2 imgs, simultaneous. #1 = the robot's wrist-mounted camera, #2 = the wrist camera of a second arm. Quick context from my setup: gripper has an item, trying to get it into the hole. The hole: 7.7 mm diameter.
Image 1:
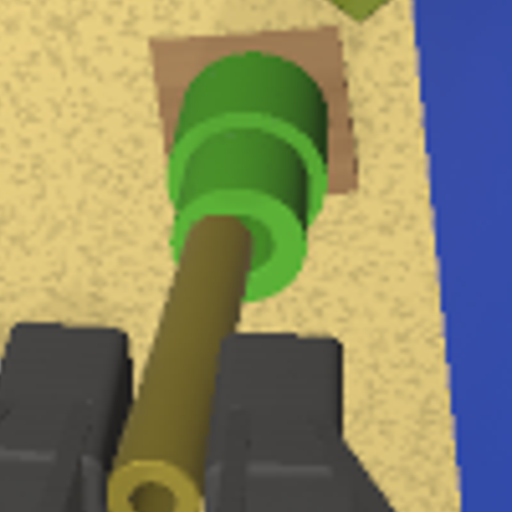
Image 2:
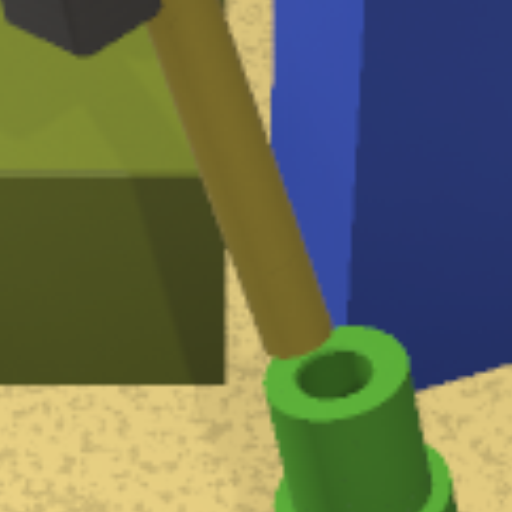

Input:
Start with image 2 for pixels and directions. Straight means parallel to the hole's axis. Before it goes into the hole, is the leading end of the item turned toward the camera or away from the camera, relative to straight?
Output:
toward
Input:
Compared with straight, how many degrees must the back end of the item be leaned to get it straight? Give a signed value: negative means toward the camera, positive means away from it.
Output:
-6°
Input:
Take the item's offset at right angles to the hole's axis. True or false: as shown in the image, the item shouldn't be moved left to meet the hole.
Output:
True
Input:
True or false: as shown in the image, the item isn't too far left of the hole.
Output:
False
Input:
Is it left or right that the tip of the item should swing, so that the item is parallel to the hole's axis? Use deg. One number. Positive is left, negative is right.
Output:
6
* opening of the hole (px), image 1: [238, 246]
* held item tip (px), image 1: [219, 244]
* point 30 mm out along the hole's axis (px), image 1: [219, 391]
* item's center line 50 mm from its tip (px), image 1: [167, 446]
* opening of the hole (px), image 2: [335, 372]
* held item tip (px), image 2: [298, 337]
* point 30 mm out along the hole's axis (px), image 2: [280, 125]
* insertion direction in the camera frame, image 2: [0.17, 0.77, 0.61]
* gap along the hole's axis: 4 mm
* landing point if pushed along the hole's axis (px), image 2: [306, 371]
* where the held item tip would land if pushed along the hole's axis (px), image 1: [222, 225]
